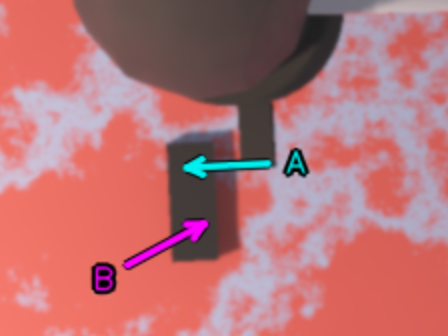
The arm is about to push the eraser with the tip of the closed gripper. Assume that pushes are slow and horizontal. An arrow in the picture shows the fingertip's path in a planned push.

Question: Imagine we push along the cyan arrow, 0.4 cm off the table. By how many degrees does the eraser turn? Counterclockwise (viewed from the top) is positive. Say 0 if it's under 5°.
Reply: 36
